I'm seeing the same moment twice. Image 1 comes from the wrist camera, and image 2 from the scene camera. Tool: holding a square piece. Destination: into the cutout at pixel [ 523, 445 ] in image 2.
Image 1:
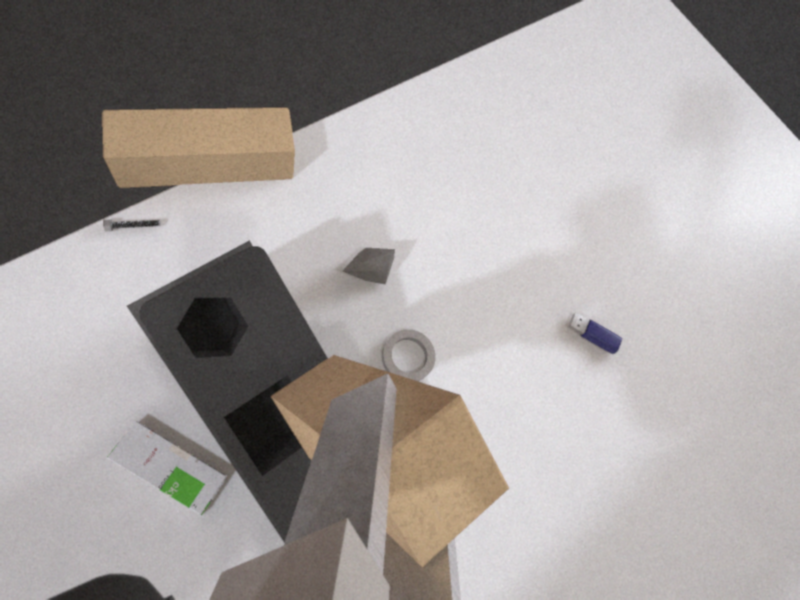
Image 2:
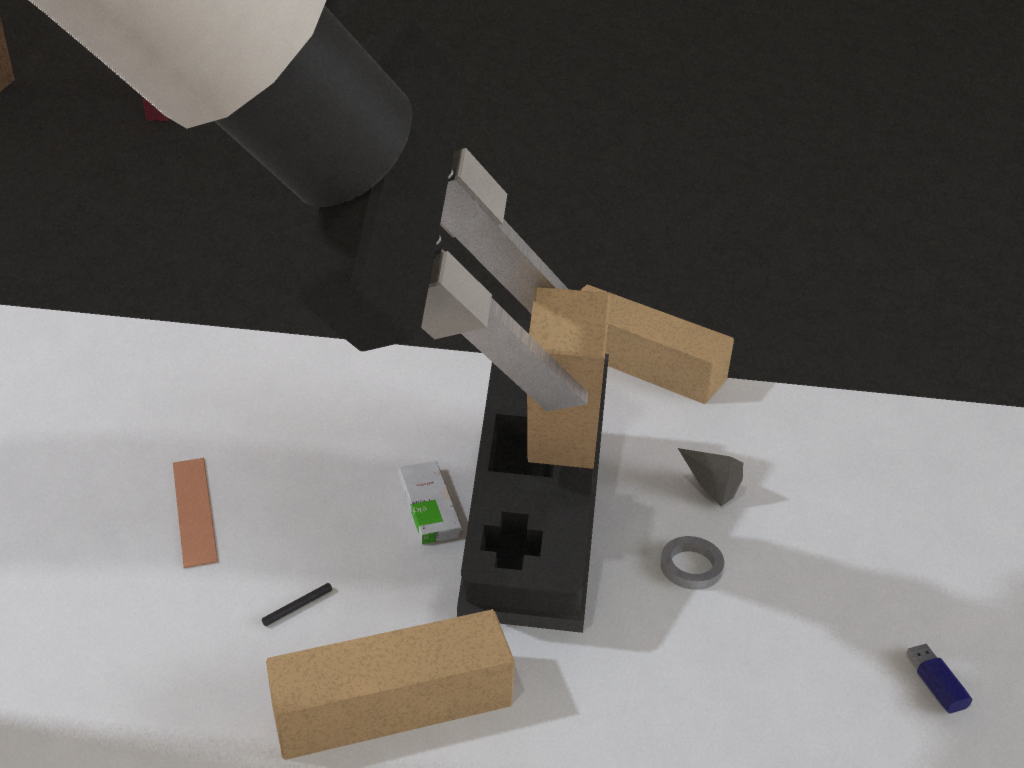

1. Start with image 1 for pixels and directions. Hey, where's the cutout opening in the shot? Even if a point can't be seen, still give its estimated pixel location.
(275, 425)
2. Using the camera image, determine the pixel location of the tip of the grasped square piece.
(320, 404)
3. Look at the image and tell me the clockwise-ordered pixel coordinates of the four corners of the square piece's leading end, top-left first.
(274, 396), (332, 357), (364, 412), (309, 452)
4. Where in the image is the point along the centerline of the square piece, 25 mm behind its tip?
(337, 415)
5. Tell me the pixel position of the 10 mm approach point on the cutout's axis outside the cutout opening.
(279, 429)
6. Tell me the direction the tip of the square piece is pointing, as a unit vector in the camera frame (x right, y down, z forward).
[-0.43, -0.01, 0.90]
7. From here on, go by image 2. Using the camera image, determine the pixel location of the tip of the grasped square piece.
(563, 437)
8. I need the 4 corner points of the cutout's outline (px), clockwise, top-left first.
(495, 413), (559, 419), (552, 477), (487, 471)
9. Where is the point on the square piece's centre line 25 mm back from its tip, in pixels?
(564, 415)
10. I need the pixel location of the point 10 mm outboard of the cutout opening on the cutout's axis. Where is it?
(523, 437)
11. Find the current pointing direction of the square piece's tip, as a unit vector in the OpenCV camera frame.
[0.02, 0.49, 0.87]
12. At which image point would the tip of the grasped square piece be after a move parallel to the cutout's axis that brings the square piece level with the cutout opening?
(563, 449)
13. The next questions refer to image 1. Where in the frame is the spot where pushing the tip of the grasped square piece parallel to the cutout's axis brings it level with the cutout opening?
(312, 399)
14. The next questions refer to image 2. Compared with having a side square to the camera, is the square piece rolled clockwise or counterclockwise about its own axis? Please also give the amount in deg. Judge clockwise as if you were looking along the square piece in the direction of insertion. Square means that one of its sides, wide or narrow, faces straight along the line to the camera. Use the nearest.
3° clockwise
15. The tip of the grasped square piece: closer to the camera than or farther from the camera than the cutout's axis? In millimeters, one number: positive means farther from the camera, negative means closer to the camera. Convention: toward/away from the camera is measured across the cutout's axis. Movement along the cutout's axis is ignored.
-2.0
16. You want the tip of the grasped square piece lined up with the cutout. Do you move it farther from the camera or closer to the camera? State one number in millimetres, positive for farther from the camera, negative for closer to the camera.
2.0
